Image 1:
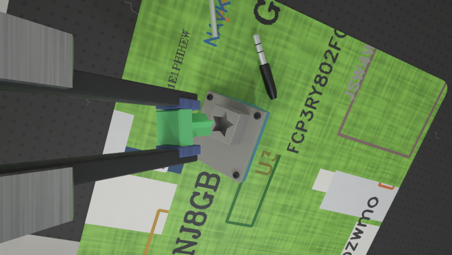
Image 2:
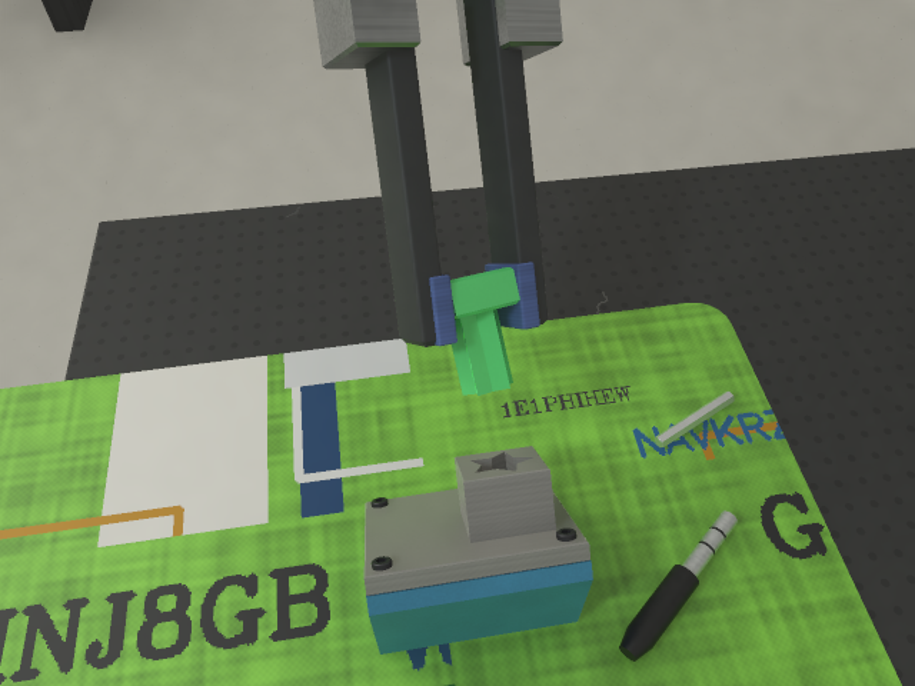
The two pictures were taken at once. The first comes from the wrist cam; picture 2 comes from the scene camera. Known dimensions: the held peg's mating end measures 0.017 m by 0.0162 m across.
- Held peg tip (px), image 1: [205, 124]
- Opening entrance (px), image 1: [221, 124]
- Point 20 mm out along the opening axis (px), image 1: [208, 123]
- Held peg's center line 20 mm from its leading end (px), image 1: [186, 126]
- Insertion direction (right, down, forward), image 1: [0.49, 0.00, 0.87]
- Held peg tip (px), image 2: [489, 389]
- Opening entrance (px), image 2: [499, 462]
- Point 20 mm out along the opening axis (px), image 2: [493, 403]
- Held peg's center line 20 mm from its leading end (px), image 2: [476, 329]
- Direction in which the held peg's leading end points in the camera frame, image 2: [0.22, 0.97, 0.07]
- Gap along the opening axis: 25 mm
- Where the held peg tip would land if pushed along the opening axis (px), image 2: [498, 463]
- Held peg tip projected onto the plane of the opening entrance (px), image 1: [222, 125]
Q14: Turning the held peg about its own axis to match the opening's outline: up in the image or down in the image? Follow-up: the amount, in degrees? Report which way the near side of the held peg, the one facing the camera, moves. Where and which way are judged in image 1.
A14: 21.3 degrees down
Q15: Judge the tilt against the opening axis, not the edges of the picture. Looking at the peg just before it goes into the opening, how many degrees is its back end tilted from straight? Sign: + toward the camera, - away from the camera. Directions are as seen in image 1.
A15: -6.7°
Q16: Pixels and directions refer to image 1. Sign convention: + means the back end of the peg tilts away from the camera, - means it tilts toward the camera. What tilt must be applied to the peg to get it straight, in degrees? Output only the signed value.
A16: -6.7
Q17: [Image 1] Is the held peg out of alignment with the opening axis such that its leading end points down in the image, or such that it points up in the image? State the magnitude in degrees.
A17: 3.6 degrees up
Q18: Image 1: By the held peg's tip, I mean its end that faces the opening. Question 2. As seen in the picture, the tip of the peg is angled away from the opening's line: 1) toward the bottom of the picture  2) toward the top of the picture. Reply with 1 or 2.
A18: 2
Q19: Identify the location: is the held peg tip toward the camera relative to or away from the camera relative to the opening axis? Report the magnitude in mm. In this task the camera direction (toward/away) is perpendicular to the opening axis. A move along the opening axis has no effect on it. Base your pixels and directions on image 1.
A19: 0 mm
